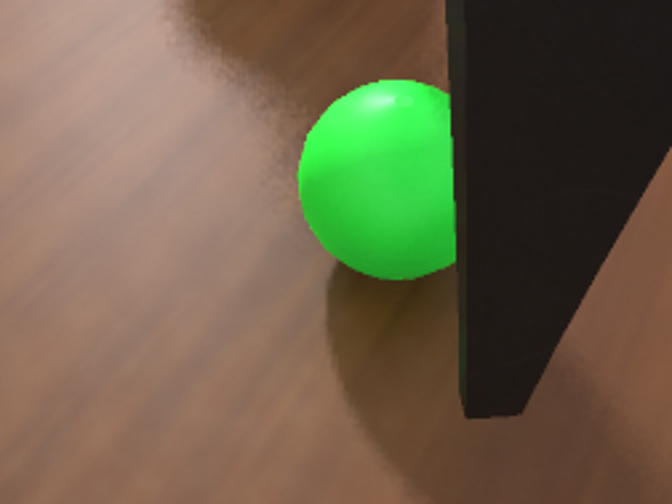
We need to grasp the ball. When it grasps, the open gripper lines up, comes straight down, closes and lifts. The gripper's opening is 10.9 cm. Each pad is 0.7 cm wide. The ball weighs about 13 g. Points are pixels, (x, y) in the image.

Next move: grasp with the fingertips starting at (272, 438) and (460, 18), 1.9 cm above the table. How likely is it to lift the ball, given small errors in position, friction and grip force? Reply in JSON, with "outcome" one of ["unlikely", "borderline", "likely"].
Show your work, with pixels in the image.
Way in: clear.
The fingers overlap it by 1.5 cm from their tips.
Width at the pads: 3.3 cm
Once gripped, the pads press on it about 10° from head-on.
Weight: about 13 g
Center of mass: (396, 179), 0.1 cm horizontally from the middle of where it's gripped
The pads can hold that.
Answer: {"outcome": "likely"}
